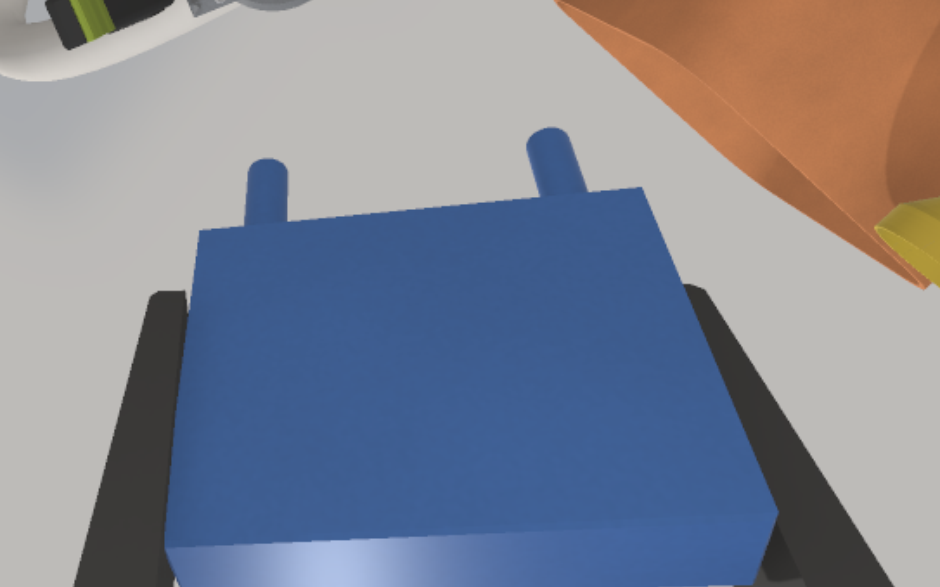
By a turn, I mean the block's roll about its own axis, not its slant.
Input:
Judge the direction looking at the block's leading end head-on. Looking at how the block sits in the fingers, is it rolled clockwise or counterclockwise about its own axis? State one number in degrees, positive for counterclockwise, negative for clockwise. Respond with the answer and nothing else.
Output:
-8
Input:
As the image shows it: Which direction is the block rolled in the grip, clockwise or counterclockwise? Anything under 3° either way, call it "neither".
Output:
counterclockwise
